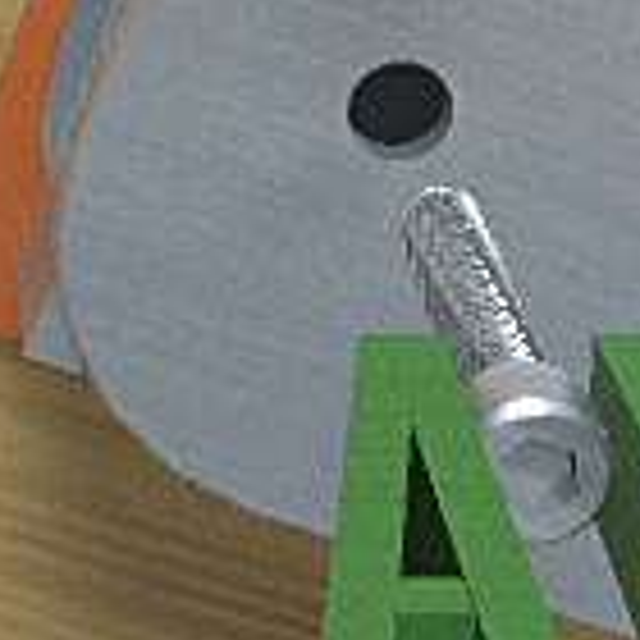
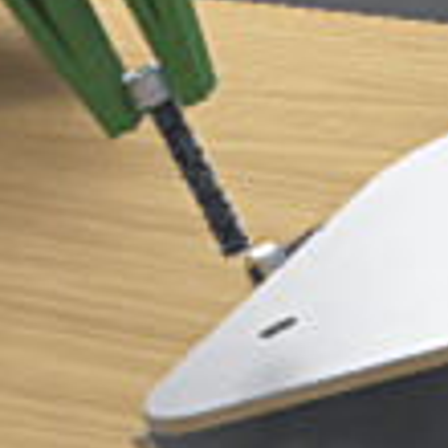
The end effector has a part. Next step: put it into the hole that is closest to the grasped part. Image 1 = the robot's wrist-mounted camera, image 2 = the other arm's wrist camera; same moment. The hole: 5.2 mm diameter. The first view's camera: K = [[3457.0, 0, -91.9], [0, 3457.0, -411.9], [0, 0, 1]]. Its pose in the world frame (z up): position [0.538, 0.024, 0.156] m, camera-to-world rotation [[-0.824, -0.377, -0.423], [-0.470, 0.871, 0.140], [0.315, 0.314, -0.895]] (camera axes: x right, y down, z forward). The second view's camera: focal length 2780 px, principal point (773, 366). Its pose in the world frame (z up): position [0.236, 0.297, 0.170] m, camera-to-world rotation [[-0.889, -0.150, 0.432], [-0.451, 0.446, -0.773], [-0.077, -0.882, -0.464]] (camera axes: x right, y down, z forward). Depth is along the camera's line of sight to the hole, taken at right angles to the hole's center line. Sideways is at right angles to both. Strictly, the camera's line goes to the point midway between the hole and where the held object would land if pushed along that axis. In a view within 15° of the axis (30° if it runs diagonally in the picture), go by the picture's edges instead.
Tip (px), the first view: (441, 225)
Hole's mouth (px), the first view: (400, 111)
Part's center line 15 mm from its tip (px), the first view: (496, 368)
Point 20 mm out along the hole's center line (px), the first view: (464, 279)
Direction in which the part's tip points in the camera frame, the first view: [0.00, -0.22, 0.98]
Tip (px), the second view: (238, 252)
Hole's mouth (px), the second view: (278, 328)
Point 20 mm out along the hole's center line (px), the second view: (203, 184)
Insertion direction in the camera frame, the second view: [0.39, 0.86, 0.33]
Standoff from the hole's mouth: 10.9 mm
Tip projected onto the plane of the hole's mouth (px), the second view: (279, 330)
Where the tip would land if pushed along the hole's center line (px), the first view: (407, 137)
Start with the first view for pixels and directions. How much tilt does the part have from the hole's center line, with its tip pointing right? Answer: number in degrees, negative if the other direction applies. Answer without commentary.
0
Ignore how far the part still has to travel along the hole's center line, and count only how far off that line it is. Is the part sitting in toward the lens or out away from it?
out
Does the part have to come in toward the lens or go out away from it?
in
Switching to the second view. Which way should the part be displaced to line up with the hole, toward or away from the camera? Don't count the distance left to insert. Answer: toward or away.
away
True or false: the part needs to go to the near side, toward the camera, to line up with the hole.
False
